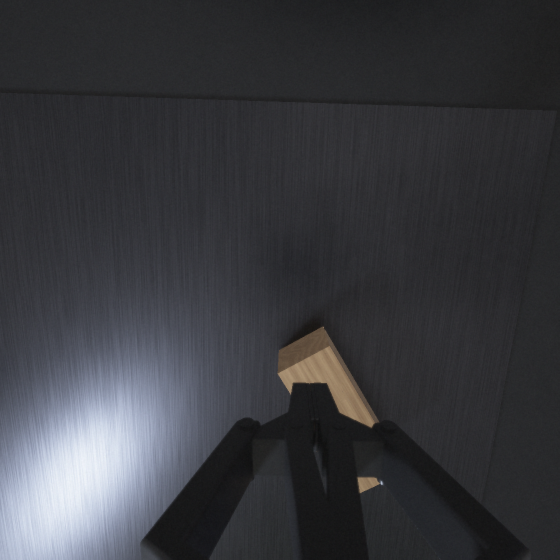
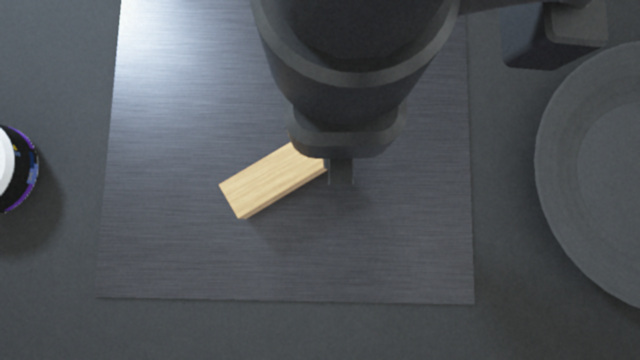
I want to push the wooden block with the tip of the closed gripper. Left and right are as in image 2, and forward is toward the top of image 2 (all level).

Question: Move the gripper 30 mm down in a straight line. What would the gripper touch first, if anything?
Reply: Nothing
